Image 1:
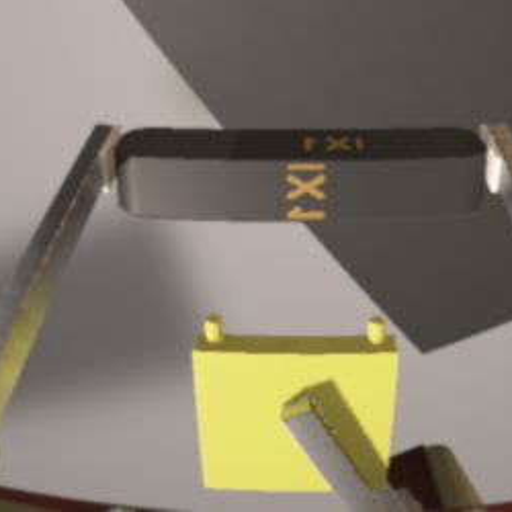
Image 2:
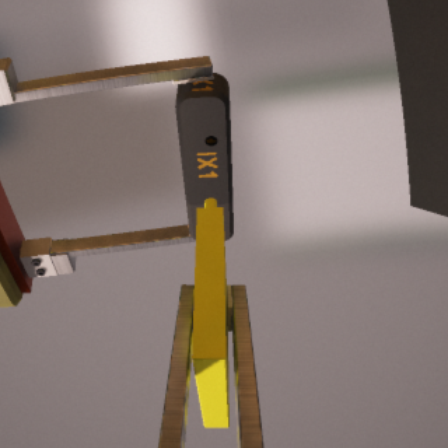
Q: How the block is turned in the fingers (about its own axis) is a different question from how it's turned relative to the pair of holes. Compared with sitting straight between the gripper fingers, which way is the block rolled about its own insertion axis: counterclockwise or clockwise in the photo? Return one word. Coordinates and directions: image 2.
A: counterclockwise
